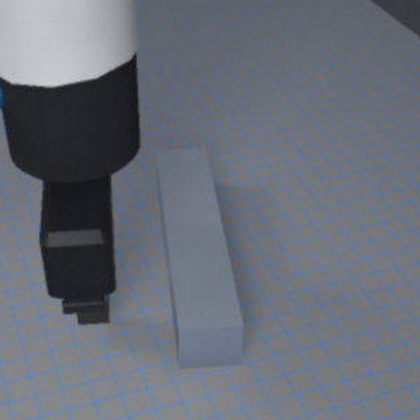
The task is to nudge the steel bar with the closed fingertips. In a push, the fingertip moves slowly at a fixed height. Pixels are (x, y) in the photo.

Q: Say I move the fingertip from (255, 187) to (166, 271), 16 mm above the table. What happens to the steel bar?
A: It slides along with almost no turn.
